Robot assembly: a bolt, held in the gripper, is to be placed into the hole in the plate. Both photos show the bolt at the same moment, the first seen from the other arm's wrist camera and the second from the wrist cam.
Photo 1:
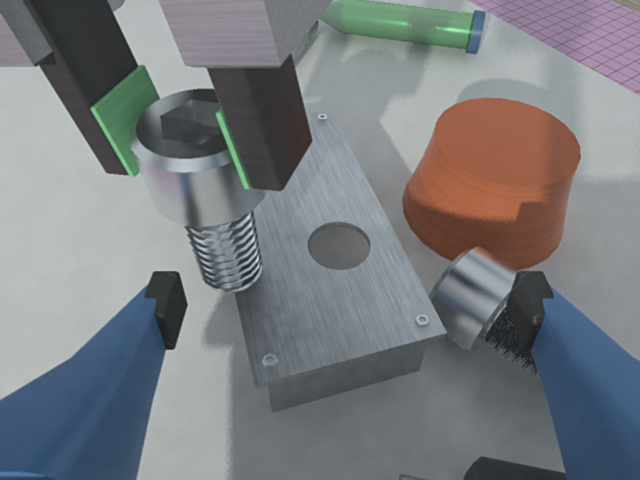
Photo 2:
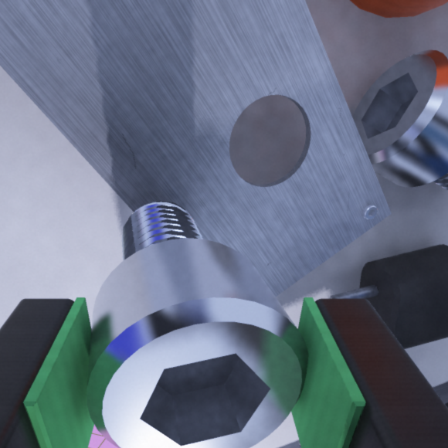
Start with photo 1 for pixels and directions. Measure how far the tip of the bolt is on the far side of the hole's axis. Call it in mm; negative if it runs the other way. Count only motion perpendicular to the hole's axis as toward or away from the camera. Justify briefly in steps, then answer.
Photo 1: tip at x=232, y=269, hole at x=339, y=244
Photo 2: tip at x=160, y=236, hole at x=270, y=143
Let g be the gap along the axis, d the offset away from photo 1's camera, and s the offset to the right in photo 1
s ≈ -35.0 mm
In photo 1 it looks -9.5 mm out along the axis: 0.65 g + 0.75 d + 0.13 s = -9.5
In photo 2 it looks -16.1 mm out along the axis: 0.42 g - 0.68 d + 0.6 s = -16.1
Solving: g = 0.4 mm, d = -7.0 mm
=> -7.0

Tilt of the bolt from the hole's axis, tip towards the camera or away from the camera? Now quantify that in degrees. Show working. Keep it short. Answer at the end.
Tip at x=232, y=269
50 mm back along its center line: x=201, y=143
If it were straight, that would be at x=205, y=143
The difference has a component of 0.1 px towards the camera
At about 2.61 px/mm, that's 0.1 / 2.61 = 0.0 mm
Its rear end leans asin(0.0 / 50) = 0° that way
=> 0°

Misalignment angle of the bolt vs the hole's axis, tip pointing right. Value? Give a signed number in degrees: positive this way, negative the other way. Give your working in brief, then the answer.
Tip at x=232, y=269
50 mm back along its center line: x=201, y=143
If it were straight, that would be at x=205, y=143
The difference has a component of 4.4 px left
At about 4.21 px/mm, that's 4.4 / 4.21 = 1.0 mm
Its rear end leans asin(1.0 / 50) = 1° that way, so its tip points right
=> 1

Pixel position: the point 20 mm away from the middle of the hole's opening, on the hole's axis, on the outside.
x=341, y=202

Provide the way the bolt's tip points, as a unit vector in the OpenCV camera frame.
[0.00, 0.66, 0.75]

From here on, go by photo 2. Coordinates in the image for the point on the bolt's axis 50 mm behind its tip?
x=196, y=368

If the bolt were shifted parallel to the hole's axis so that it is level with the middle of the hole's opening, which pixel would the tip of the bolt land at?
x=159, y=236

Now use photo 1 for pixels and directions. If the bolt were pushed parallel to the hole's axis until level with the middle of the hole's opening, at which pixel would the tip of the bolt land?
x=232, y=269

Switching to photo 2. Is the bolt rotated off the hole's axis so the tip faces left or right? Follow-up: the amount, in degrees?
right, 1°
